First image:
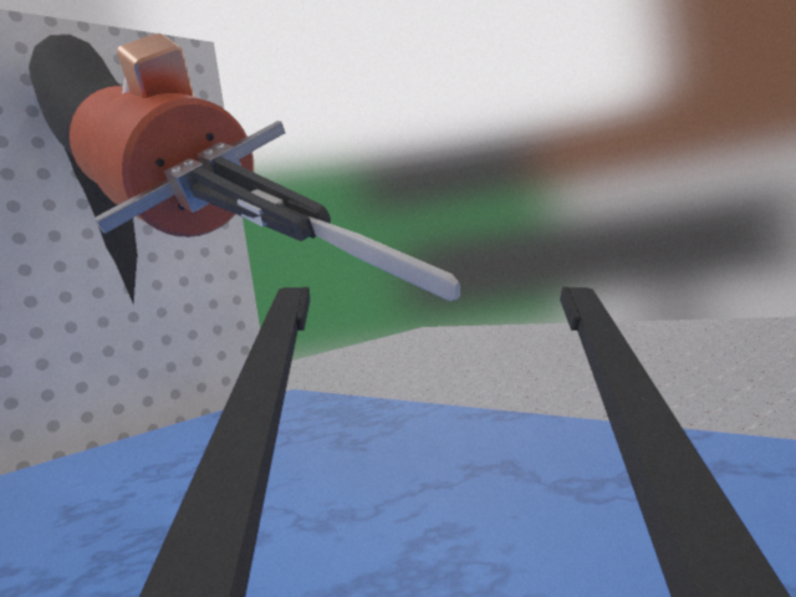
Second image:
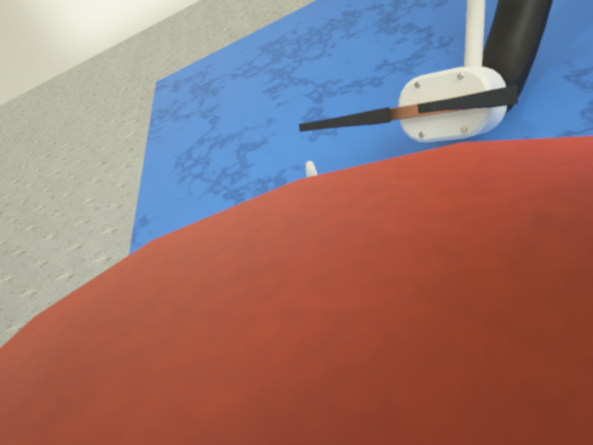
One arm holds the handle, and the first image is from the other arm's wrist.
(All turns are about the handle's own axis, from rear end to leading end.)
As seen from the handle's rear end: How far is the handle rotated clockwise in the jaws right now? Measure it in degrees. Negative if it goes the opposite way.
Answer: -8
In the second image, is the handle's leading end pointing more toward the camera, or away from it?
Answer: away
